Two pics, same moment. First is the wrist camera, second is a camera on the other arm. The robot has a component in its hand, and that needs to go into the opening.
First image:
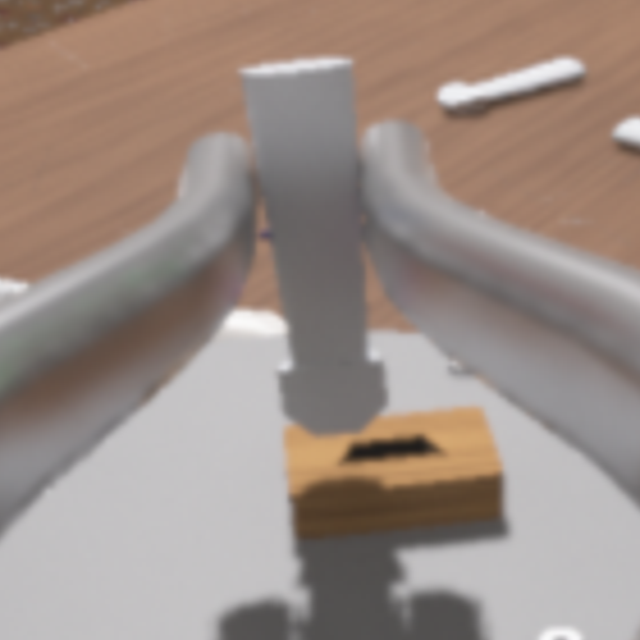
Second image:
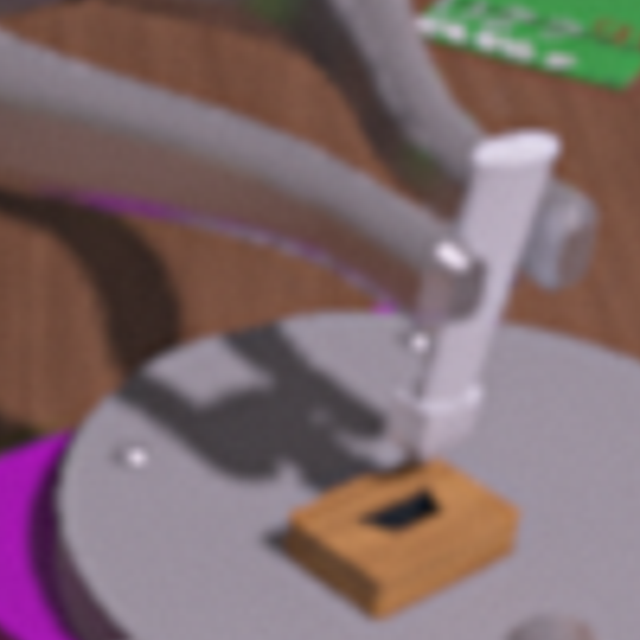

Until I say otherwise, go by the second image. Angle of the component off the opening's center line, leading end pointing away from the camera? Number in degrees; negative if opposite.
+3

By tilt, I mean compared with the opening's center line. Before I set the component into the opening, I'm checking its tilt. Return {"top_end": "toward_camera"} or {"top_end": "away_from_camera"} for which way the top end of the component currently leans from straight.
{"top_end": "toward_camera"}

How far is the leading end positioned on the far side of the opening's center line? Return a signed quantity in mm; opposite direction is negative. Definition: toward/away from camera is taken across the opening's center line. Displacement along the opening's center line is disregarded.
+6.3

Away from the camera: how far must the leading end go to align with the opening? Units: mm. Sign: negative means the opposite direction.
-6.3

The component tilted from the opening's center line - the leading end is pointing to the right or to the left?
left

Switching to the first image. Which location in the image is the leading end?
[339, 432]

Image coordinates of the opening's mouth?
[389, 448]

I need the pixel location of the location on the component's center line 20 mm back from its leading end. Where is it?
[319, 261]

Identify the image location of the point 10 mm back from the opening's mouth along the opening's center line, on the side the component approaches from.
[385, 371]

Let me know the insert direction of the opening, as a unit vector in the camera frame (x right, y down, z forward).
[0.08, 0.96, 0.28]

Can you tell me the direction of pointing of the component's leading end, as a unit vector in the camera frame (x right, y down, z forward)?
[0.12, 0.98, 0.17]

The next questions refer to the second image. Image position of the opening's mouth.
[405, 512]

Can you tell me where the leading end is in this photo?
[426, 454]

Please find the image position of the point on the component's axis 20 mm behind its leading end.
[467, 314]

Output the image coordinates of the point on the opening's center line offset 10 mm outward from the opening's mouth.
[416, 441]

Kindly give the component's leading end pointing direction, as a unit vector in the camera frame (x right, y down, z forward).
[-0.20, 0.75, 0.63]

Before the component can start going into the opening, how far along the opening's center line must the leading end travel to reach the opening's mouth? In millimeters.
4.5 mm

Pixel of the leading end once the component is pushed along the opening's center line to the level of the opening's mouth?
[422, 485]

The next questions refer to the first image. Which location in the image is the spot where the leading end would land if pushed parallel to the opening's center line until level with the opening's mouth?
[342, 466]
